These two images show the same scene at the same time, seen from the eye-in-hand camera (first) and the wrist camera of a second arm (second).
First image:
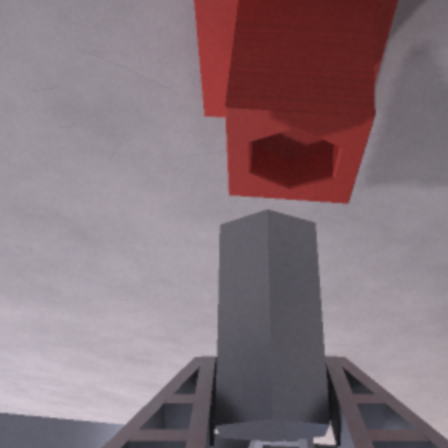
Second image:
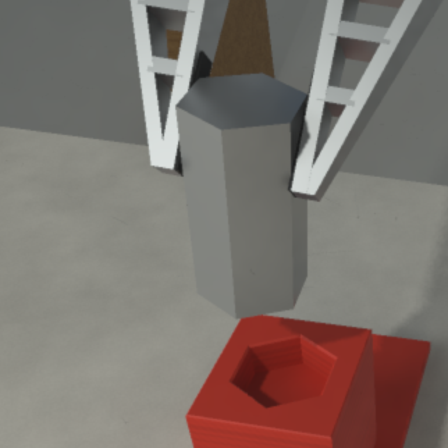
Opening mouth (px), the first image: x=293, y=160
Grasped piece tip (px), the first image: x=267, y=236
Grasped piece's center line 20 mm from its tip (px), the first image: x=269, y=306
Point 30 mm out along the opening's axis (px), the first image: x=288, y=252
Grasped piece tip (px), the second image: x=253, y=284
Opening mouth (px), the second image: x=284, y=369
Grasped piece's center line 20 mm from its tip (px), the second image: x=249, y=217
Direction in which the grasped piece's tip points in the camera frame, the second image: [-0.08, 0.75, 0.66]
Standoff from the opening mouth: 26.9 mm
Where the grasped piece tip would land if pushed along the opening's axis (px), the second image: x=266, y=361
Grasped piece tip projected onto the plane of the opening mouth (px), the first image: x=273, y=155
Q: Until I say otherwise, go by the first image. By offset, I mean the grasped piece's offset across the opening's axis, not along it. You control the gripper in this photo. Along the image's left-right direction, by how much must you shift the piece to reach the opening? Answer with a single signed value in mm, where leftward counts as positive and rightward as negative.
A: -5.8 mm
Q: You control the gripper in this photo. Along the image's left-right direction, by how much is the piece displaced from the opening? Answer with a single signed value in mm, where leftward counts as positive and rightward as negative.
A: +5.8 mm
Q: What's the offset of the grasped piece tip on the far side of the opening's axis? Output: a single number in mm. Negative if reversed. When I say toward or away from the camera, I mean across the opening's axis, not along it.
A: -2.1
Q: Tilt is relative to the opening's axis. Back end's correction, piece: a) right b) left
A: b
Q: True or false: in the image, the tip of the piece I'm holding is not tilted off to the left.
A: False
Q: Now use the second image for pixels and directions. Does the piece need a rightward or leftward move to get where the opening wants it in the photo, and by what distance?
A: Rightward, 4.5 mm
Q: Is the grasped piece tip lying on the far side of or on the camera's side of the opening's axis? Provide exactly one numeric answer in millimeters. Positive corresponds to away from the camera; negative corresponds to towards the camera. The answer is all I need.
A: 4.2
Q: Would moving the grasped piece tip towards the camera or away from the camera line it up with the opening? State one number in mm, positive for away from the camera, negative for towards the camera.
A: -4.2
